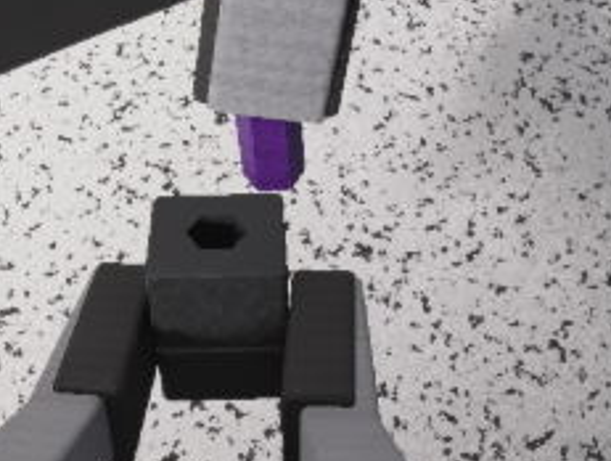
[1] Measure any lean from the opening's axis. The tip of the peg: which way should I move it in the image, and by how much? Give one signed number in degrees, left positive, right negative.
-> 4.2°

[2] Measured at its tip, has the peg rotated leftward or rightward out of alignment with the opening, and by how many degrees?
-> Rightward, 4.2°

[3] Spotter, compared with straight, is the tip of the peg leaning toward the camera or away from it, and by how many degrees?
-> Away from the camera, 6.2°

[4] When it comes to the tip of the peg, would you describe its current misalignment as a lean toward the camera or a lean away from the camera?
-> Away

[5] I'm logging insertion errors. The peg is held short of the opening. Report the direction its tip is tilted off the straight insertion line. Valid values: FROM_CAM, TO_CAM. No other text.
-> FROM_CAM

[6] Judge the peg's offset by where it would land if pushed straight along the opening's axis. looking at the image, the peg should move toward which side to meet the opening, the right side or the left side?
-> the left side
